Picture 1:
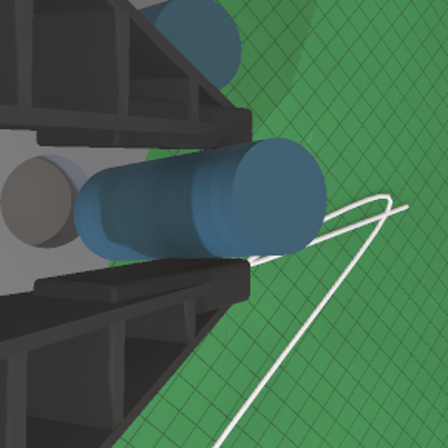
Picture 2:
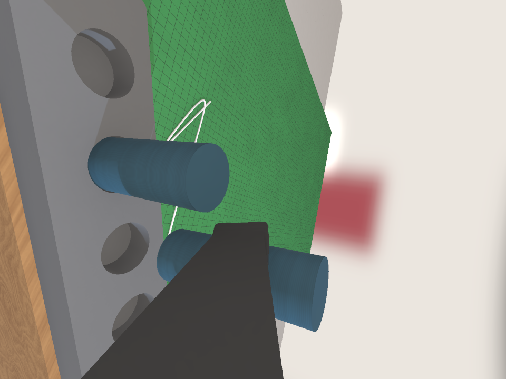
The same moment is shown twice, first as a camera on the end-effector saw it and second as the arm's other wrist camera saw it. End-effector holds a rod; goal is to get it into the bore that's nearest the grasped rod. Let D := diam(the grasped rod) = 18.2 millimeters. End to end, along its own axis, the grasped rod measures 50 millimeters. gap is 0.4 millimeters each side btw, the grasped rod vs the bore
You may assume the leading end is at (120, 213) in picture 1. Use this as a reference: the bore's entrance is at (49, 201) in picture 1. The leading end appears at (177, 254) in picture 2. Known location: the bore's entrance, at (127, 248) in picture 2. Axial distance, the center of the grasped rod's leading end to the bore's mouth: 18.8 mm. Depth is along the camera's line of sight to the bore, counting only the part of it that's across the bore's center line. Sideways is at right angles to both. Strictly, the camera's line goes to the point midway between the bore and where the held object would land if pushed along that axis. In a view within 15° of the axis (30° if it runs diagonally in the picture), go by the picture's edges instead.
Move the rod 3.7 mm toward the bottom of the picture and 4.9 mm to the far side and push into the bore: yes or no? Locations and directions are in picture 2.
No. That move goes the wrong way. Tilt the rod's rear end 3 degrees toward the bottom of the picture and 3 degrees to the far side, pivoting on its leading end. Shift the rod 3.7 mm toward the bottom of the picture and 4.9 mm to the near side. Then guide it straight in.
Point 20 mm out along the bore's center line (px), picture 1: (94, 201)
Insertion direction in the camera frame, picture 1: [-0.72, 0.03, 0.69]
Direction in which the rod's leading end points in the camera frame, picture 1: [-0.74, 0.10, 0.67]
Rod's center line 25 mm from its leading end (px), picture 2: (237, 270)
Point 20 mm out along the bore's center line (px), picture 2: (166, 262)
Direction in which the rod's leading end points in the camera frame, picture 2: [-0.88, -0.07, 0.47]
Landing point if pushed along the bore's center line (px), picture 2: (142, 242)
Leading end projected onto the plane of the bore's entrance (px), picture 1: (76, 212)
